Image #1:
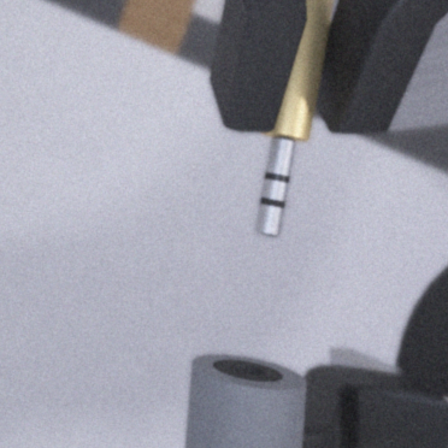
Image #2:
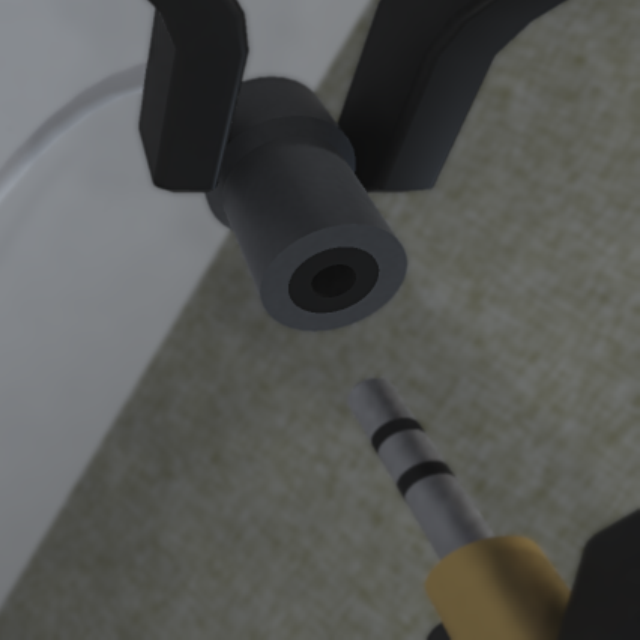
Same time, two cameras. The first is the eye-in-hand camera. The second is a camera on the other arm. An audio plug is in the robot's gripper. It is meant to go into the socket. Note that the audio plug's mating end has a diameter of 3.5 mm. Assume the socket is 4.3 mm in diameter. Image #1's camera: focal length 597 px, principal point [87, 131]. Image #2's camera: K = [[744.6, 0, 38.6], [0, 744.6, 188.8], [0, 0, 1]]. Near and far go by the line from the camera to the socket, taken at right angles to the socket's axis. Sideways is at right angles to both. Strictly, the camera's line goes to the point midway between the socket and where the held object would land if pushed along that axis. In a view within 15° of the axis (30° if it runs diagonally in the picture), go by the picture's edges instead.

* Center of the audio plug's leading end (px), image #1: [266, 236]
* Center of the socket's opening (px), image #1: [247, 370]
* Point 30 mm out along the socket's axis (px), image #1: [265, 134]
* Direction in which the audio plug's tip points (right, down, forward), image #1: [-0.20, 0.98, -0.07]
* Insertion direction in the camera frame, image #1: [-0.10, 0.99, -0.09]
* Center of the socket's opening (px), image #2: [333, 281]
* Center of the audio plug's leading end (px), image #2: [367, 389]
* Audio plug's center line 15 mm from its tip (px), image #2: [493, 588]
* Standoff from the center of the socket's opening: 16.6 mm
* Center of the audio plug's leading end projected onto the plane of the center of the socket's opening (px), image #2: [294, 243]
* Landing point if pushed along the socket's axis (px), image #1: [257, 358]
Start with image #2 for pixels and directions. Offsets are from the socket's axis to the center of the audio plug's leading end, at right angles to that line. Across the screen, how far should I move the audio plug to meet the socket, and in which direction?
1.6 mm to the right
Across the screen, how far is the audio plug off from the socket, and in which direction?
1.6 mm to the left
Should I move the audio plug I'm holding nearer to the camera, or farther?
I should move it farther.
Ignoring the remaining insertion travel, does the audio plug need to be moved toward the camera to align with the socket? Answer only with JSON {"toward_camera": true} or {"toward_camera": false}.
{"toward_camera": false}
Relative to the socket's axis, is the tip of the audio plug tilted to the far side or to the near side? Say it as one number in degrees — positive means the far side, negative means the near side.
2
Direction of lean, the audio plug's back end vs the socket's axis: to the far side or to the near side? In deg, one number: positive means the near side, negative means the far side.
2
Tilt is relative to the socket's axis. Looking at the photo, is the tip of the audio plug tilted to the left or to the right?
To the left.
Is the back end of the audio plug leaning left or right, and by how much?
Right, 5°
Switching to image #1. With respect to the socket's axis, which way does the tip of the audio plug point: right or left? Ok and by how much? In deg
Left, 6°
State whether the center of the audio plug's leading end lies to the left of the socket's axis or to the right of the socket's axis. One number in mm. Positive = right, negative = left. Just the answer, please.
1.2
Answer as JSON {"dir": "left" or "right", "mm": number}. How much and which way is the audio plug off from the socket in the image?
{"dir": "right", "mm": 1.2}
